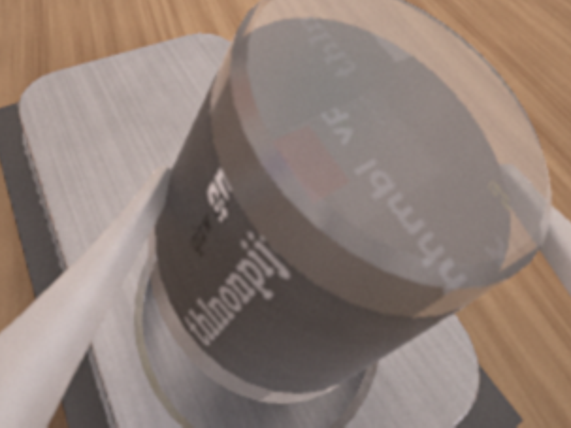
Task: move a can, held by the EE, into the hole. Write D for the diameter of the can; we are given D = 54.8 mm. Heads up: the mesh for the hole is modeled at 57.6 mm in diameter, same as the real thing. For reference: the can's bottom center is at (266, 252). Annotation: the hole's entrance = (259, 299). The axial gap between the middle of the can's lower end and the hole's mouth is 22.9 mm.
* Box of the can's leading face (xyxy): [155, 150, 368, 391]
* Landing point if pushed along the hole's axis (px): (253, 303)
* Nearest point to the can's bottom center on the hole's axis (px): (273, 248)
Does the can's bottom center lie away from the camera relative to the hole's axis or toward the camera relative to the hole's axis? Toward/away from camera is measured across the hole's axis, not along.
Toward
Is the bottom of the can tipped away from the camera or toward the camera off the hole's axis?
Away
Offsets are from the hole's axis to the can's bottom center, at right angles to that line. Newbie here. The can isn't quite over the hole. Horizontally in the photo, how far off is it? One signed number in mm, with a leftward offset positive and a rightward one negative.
+1 mm
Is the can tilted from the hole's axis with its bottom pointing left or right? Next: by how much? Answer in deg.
Left, 13°
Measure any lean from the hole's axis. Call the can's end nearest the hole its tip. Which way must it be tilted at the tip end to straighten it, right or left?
right
